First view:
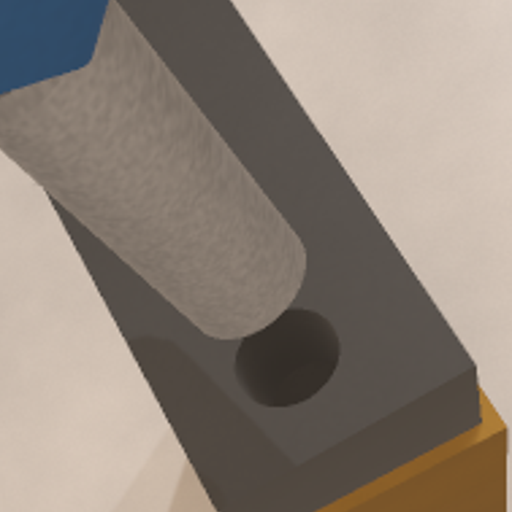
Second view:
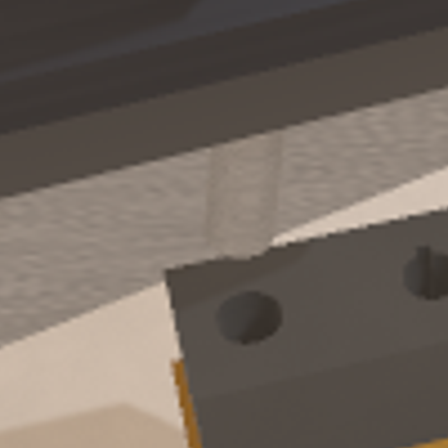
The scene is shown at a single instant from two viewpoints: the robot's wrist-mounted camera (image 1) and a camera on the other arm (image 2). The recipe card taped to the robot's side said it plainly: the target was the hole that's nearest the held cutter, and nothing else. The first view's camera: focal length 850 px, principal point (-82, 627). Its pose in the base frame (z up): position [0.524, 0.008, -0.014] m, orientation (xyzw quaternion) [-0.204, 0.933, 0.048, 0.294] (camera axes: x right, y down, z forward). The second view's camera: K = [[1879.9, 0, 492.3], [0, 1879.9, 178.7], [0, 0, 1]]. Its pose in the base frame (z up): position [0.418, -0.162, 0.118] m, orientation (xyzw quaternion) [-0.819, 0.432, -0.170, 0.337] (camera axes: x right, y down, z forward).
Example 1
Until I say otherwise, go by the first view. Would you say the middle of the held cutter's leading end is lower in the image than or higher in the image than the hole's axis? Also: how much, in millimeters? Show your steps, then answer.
Leading end at (250, 287), hole at (285, 358)
Gap along the axis ≈ 19.7 mm
Pushed straight in, it lands at (293, 350)
Its miss has a component of 6.1 px up in the image
Scale that way ≈ 8.74 px/mm
Offset = 6.1 / 8.74 = 0.7 mm
Answer: higher, 0.7 mm
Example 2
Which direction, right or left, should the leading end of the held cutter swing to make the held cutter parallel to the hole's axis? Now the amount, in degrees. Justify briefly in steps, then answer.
Leading end at (250, 287)
30 mm back along its center line: (67, 91)
If it were straight, that would be at (134, 119)
The difference has a component of 76.0 px left
At about 15.32 px/mm, that's 76.0 / 15.32 = 5.0 mm
Its upper end leans asin(5.0 / 30) = 10° that way, so its leading end points right
Answer: left, 10 degrees
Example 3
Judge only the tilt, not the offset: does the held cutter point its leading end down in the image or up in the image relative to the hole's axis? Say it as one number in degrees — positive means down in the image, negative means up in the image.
8
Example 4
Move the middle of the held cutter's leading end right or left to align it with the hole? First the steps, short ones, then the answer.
Leading end at (250, 287), hole at (285, 358)
Gap along the axis ≈ 19.7 mm
Pushed straight in, it lands at (293, 350)
Its miss has a component of 8.2 px right
Scale that way ≈ 9.69 px/mm
Offset = 8.2 / 9.69 = 0.8 mm
Answer: left
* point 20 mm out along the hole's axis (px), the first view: (239, 295)
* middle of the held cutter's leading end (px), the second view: (238, 239)
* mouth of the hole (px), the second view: (248, 317)
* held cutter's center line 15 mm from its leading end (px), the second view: (245, 163)
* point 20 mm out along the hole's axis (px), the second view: (235, 233)
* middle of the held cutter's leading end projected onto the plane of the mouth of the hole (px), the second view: (251, 321)
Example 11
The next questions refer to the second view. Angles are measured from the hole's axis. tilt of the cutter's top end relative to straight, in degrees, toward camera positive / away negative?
-6°
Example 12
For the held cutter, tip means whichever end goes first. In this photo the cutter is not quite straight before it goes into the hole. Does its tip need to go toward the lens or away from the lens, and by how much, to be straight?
Away from the lens, 6°
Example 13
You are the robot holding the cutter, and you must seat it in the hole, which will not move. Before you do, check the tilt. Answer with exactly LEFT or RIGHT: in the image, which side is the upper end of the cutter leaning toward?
RIGHT
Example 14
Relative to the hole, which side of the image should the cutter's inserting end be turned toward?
Right
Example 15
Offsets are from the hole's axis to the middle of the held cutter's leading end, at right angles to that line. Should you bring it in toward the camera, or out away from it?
Out away from it
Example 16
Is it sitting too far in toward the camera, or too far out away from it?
Too far in toward the camera
